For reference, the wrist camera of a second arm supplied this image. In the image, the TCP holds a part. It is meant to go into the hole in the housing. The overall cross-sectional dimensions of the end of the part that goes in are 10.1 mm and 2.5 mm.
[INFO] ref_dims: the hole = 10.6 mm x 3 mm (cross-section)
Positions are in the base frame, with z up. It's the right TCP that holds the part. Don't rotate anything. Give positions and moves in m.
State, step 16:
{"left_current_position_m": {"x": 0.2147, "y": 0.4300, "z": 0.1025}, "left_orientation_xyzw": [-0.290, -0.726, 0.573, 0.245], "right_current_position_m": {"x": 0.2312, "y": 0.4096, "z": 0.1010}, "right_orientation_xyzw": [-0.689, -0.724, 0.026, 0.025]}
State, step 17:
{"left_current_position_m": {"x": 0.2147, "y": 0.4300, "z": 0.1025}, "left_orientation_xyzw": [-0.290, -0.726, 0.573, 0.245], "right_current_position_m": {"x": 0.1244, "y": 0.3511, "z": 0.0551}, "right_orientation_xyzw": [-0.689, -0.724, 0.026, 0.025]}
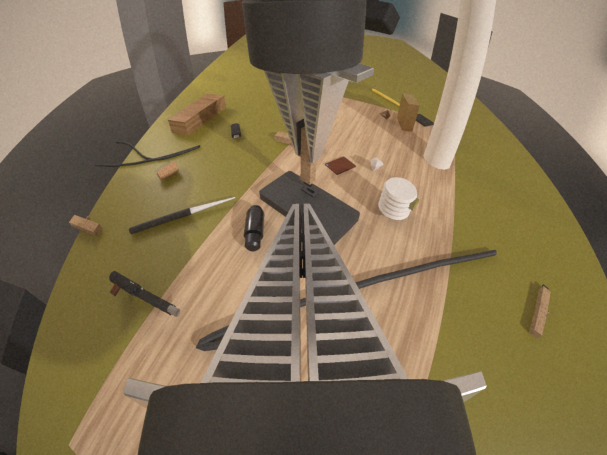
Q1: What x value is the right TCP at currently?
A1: 0.1244
